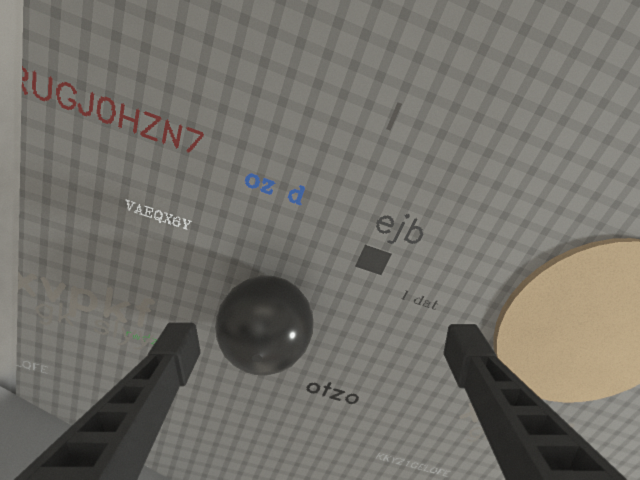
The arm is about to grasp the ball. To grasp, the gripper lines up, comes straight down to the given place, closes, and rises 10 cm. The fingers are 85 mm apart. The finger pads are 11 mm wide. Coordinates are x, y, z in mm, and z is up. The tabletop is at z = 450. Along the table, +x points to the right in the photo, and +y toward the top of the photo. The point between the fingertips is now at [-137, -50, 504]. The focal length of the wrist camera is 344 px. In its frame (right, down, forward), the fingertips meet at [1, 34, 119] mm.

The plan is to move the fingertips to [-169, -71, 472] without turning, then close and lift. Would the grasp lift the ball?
Yes.

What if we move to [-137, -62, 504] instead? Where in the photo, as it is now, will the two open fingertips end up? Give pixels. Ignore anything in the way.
[203, 365] and [440, 366]

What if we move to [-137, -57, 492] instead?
[211, 333] and [432, 334]

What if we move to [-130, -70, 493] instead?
[233, 359] and [445, 360]

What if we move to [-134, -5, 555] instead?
[68, 318] and [611, 321]
